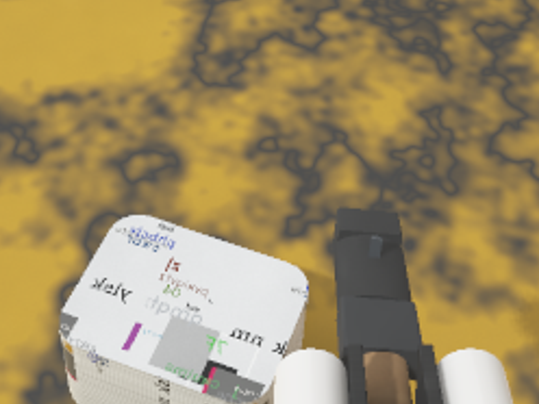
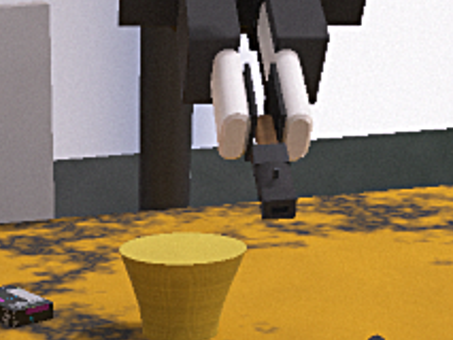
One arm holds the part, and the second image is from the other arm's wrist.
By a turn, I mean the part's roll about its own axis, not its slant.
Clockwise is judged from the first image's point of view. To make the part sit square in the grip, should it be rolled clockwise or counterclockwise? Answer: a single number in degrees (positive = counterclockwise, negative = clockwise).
6.0
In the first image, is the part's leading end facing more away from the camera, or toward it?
away
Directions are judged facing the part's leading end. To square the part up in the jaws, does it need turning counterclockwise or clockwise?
clockwise
